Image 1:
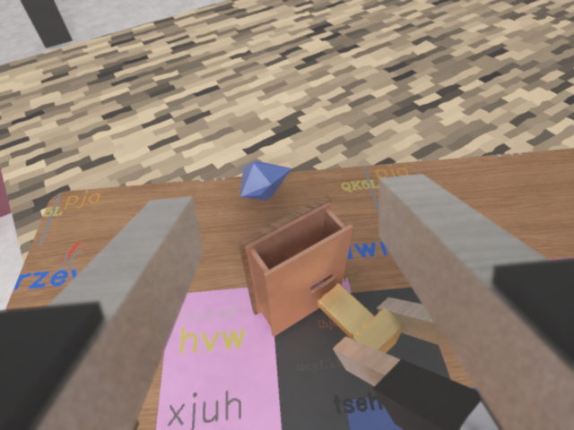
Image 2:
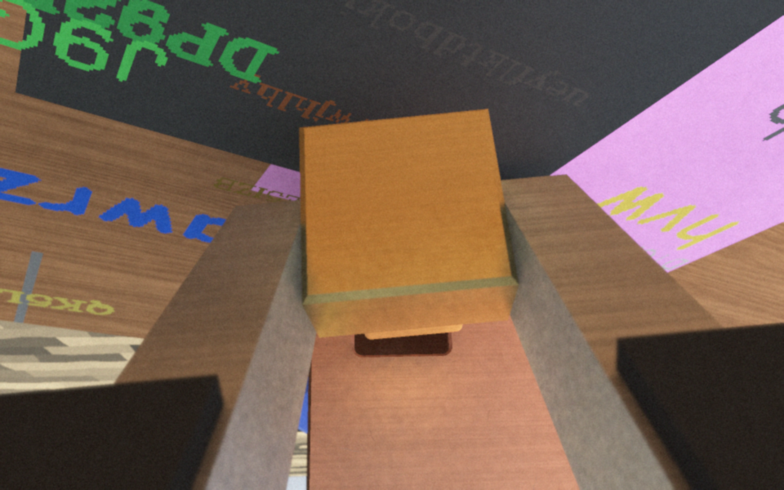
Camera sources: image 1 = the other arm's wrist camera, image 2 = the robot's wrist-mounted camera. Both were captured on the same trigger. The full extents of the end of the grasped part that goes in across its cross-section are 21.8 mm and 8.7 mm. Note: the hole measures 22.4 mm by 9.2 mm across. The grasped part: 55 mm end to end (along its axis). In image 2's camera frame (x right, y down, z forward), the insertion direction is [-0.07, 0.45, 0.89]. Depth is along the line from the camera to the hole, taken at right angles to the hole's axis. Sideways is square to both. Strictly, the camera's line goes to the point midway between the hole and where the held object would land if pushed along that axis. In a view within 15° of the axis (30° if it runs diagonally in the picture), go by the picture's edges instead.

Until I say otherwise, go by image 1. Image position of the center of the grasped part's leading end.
[327, 293]
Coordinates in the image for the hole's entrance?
[322, 283]
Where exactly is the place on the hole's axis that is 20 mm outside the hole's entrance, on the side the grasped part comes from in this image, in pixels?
[339, 303]
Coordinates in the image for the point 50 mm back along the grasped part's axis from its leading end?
[379, 343]
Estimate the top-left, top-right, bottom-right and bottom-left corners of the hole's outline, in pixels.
[310, 287], [335, 272], [334, 278], [310, 293]
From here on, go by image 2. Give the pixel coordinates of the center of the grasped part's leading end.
[412, 318]
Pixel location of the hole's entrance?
[401, 334]
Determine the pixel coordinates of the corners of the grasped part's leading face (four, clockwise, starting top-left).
[368, 309], [453, 301], [457, 328], [370, 336]
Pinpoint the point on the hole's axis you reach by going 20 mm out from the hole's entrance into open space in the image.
[409, 303]
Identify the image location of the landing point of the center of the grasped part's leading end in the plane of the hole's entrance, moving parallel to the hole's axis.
[409, 331]
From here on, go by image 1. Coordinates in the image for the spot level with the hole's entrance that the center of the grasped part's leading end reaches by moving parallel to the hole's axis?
[320, 284]
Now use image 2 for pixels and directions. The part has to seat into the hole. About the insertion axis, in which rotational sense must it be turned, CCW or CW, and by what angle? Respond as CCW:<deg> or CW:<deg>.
CW:2
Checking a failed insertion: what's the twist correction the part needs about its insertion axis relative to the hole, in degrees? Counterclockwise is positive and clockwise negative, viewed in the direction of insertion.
-2°
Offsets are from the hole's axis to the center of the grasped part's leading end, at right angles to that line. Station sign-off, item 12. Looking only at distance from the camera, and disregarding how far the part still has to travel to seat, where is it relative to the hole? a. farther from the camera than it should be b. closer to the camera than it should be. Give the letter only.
a
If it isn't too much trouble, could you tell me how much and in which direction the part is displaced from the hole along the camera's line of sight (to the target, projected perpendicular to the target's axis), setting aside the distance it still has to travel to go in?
1.4 mm away from the camera
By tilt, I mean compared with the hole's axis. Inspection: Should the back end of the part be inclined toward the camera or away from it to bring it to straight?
The back end should be inclined 3° away from the camera.
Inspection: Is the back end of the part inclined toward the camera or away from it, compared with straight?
The back end is inclined 3° toward the camera.
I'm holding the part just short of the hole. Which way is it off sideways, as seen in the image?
Right.
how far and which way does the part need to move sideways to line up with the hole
1.4 mm left
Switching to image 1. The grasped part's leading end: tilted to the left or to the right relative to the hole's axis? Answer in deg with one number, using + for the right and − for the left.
-7
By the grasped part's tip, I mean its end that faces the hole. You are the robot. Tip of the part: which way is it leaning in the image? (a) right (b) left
b
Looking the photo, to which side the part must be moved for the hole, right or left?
Right
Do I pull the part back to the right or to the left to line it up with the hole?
right
